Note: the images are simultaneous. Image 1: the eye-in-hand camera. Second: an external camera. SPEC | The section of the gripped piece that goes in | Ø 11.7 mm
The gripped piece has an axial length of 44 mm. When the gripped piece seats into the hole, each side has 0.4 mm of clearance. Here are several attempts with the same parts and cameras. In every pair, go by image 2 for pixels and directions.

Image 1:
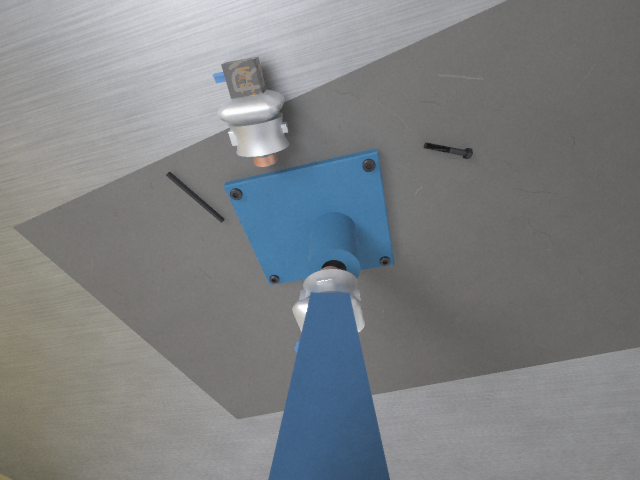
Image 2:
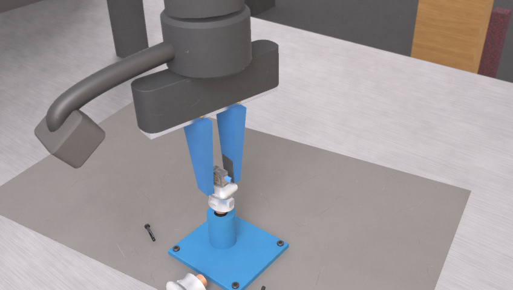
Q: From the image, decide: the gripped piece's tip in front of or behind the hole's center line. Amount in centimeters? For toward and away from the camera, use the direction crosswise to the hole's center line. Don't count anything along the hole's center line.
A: 0.14 cm in front
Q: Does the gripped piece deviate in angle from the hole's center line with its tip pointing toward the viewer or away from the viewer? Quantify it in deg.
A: 1° away
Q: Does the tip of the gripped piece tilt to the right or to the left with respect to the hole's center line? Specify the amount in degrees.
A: 0°
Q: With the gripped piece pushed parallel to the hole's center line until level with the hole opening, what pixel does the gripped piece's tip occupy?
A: (221, 213)
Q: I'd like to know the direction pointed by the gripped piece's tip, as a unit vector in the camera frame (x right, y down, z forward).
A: [0.02, 0.82, 0.57]

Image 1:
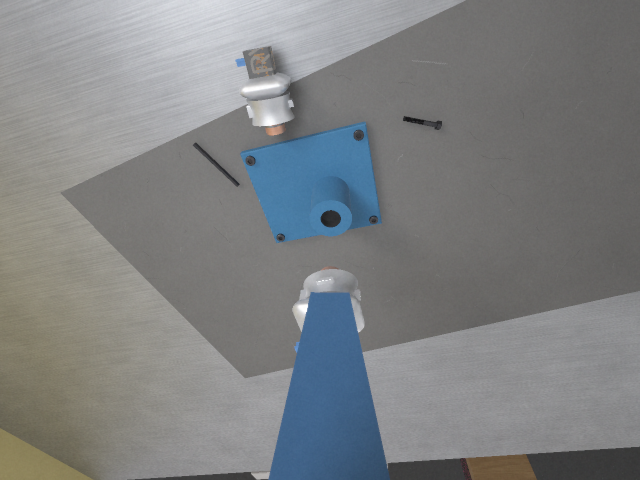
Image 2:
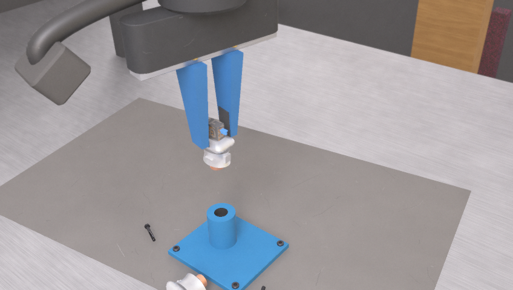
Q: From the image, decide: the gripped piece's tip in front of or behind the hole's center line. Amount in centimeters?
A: 0.01 cm behind
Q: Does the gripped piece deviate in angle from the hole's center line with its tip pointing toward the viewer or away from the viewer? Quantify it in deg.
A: 2° away
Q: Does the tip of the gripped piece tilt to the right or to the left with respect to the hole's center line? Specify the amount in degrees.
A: 1° left
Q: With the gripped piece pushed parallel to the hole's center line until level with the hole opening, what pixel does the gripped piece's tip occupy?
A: (220, 212)
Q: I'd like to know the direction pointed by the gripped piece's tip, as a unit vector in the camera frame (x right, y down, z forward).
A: [0.01, 0.82, 0.57]

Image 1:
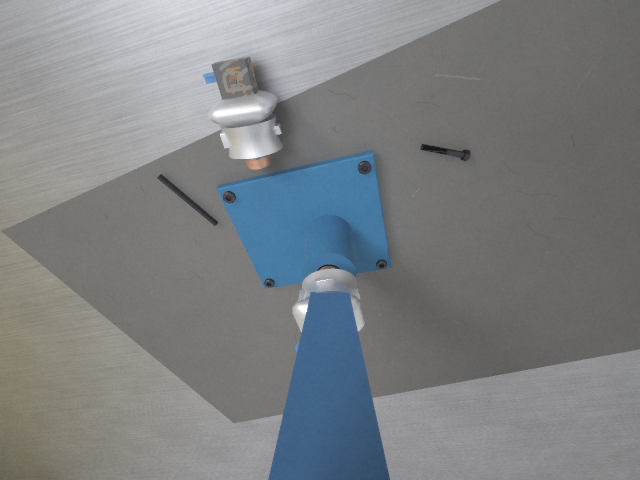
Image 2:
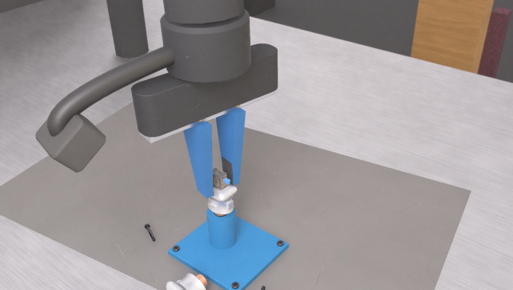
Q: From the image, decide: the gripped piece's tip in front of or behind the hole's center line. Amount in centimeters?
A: 0.00 cm
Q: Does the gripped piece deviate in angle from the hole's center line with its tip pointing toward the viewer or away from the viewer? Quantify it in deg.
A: 0°
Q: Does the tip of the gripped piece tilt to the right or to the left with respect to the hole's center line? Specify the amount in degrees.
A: 0°
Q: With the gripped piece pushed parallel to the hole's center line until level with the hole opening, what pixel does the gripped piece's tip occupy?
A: (221, 212)
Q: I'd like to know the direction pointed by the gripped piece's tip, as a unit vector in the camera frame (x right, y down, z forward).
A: [0.02, 0.84, 0.55]
